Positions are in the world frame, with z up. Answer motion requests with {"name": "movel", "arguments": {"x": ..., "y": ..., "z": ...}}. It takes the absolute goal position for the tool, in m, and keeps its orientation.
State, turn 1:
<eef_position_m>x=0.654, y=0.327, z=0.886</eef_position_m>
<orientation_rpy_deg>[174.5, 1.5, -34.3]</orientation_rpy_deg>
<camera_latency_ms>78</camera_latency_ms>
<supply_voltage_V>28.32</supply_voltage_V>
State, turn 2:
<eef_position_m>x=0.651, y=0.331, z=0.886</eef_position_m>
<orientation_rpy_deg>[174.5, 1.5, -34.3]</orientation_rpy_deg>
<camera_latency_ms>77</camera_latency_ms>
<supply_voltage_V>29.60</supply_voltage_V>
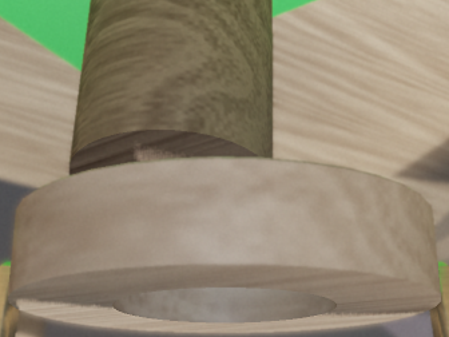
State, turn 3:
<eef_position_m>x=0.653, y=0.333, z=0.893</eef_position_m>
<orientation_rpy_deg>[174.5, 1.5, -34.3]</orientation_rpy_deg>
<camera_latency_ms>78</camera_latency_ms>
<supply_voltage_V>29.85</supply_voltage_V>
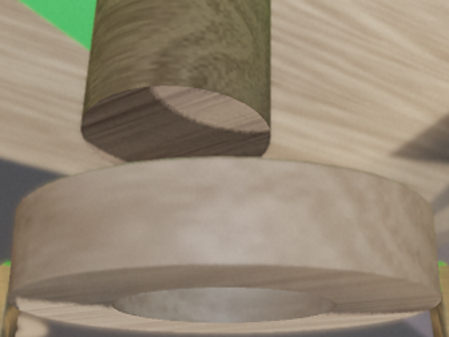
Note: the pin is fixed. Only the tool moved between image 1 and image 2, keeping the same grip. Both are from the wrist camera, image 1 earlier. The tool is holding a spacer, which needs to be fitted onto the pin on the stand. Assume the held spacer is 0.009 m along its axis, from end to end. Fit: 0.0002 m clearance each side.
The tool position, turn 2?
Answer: x=0.651, y=0.331, z=0.886
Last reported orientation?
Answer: [174.5, 1.5, -34.3]
